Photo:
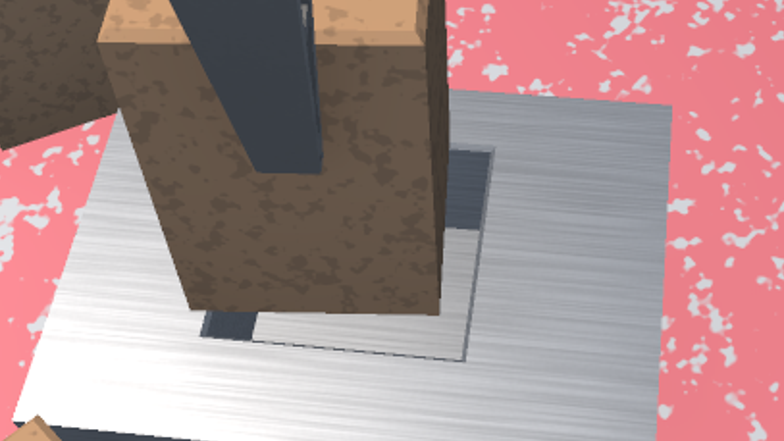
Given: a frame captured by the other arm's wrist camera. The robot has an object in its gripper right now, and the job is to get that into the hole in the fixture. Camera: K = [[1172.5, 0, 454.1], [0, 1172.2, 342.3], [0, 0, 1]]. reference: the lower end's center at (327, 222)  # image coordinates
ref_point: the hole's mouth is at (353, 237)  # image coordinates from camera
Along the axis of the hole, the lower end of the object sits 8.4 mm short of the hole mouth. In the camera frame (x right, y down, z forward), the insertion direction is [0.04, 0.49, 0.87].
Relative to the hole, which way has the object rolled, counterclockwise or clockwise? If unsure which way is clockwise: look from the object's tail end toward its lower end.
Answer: counterclockwise
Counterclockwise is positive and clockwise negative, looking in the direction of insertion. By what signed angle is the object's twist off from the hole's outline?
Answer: +5°
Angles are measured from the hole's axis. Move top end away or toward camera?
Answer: toward
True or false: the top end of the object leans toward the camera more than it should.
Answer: False
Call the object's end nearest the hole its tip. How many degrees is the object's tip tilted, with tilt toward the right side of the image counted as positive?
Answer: -2°
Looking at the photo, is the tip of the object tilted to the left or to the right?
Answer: To the left.
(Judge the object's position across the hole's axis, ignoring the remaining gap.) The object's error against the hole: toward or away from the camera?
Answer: Toward
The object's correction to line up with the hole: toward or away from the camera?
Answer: Away
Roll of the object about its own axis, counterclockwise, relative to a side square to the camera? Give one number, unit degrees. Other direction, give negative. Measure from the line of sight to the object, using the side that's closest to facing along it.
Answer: -13
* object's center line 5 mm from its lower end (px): (324, 202)
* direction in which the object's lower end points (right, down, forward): [0.02, 0.57, 0.82]
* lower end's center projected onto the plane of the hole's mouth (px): (334, 250)
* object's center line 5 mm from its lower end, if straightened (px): (323, 205)
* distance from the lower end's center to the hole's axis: 4.2 mm
